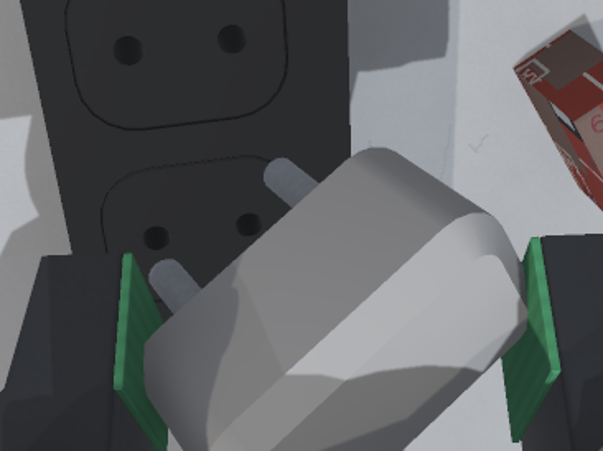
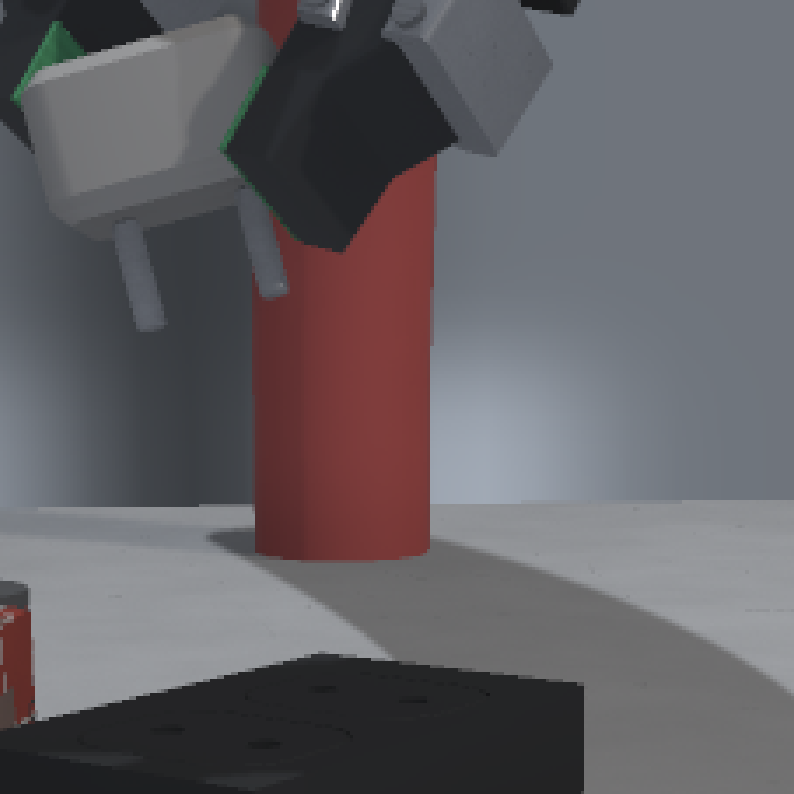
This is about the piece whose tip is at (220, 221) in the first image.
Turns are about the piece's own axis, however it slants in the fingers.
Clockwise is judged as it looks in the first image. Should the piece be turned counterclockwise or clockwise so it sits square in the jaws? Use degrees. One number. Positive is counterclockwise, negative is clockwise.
-28
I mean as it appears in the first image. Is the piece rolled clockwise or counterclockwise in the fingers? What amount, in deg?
28° counterclockwise
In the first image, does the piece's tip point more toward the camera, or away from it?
away
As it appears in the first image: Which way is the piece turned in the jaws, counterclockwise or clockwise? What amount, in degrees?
28° counterclockwise
